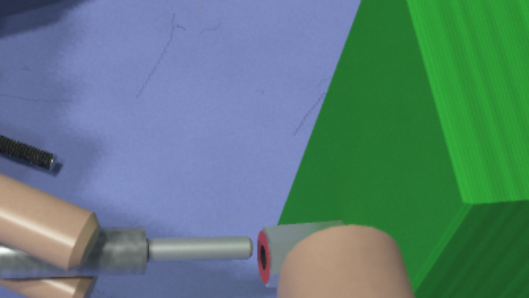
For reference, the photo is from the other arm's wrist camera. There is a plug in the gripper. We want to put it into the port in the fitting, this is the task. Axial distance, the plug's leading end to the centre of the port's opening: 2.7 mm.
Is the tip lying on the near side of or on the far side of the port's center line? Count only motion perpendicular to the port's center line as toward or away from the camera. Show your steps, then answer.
Tip at x=251, y=247, port at x=263, y=257
Gap along the axis ≈ 2.7 mm
Pushed straight in, it lands at x=266, y=246
Its miss has a component of 4.3 px to the near side
Scale that way ≈ 1.36 px/mm
Offset = 4.3 / 1.36 = 3.2 mm
So: Near side

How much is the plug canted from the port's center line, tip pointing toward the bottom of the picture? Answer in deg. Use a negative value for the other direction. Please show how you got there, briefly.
Tip at x=251, y=247
30 mm back along its center line: x=71, y=252
If it were straight, that would be at x=71, y=261
The difference has a component of 9.7 px toward the top of the picture
At about 6.06 px/mm, that's 9.7 / 6.06 = 1.6 mm
Its back end leans asin(1.6 / 30) = 3° that way, so its tip points toward the bottom of the picture
So: 3

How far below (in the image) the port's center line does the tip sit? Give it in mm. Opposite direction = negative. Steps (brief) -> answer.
Tip at x=251, y=247, port at x=263, y=257
Gap along the axis ≈ 2.7 mm
Pushed straight in, it lands at x=266, y=246
Its miss has a component of 10.8 px toward the top of the picture
Scale that way ≈ 5.96 px/mm
Offset = 10.8 / 5.96 = 1.8 mm
So: -1.8
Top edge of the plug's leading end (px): x=250, y=239
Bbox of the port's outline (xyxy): [260, 244, 266, 269]
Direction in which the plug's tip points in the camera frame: [1.00, -0.03, 0.06]
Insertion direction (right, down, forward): [1.00, -0.08, 0.04]
